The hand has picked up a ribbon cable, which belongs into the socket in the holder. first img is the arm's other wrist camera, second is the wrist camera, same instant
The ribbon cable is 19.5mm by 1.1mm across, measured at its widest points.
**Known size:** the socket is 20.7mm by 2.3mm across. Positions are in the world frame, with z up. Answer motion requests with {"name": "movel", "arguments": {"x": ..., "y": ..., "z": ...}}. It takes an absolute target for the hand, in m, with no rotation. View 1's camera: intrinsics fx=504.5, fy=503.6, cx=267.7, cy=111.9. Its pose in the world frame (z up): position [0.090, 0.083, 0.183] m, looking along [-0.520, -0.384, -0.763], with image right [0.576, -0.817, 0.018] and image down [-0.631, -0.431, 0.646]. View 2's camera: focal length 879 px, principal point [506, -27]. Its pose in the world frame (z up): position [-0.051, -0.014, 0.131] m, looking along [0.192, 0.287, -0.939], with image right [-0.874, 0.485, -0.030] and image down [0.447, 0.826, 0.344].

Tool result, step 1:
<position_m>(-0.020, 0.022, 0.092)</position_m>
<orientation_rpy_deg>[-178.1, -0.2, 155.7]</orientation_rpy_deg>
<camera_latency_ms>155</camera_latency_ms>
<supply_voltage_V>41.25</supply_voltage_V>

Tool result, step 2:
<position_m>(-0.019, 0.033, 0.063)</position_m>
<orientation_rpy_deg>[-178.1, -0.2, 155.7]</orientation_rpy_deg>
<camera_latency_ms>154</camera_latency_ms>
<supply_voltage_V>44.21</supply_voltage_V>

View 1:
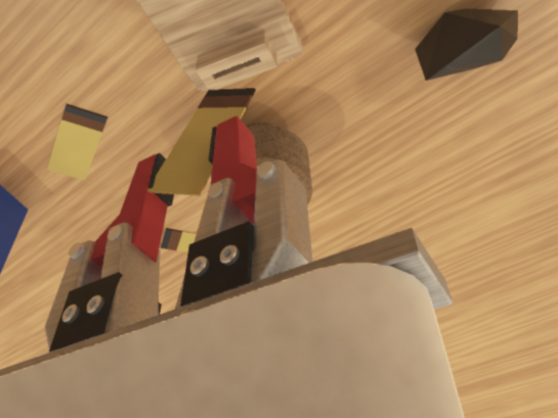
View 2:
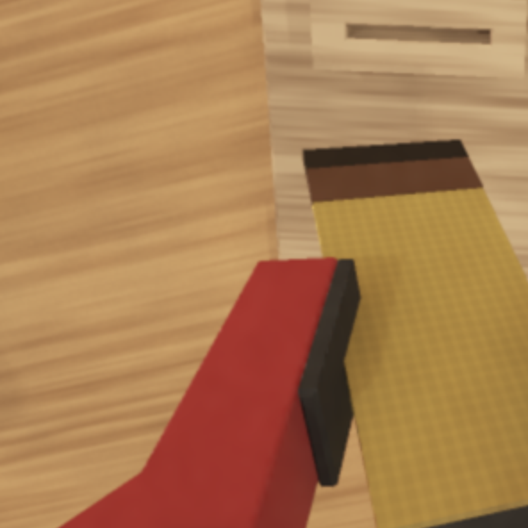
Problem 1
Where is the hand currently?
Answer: (-0.019, 0.033, 0.063)

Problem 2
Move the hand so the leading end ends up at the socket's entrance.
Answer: {"name": "movel", "arguments": {"x": -0.023, "y": 0.029, "z": 0.041}}

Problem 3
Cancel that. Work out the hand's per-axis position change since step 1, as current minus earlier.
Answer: (0.001, 0.011, -0.029)
